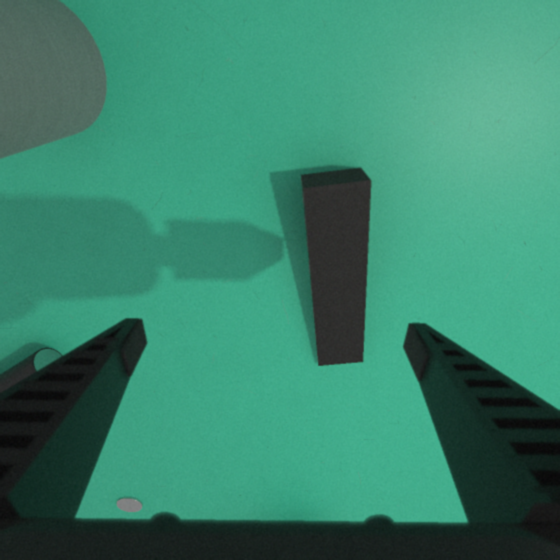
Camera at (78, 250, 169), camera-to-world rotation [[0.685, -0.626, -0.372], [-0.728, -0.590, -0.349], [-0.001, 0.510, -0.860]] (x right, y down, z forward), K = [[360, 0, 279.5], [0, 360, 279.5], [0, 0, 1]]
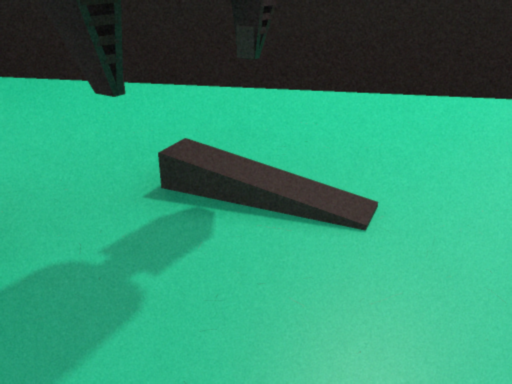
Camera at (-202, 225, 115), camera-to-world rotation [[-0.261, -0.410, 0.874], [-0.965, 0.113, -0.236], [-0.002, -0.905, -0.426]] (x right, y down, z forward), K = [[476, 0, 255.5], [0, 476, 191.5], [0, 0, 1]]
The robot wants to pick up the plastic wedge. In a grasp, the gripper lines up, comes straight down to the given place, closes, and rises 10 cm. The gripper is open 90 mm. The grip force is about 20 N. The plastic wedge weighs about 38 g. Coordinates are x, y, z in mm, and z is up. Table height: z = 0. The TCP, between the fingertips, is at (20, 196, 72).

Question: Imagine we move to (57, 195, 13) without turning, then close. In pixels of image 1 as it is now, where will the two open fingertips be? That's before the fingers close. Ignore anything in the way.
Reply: (235, 201) and (435, 205)

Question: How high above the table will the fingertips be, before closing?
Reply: 13 mm

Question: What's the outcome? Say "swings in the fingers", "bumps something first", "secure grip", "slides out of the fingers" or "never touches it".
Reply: secure grip
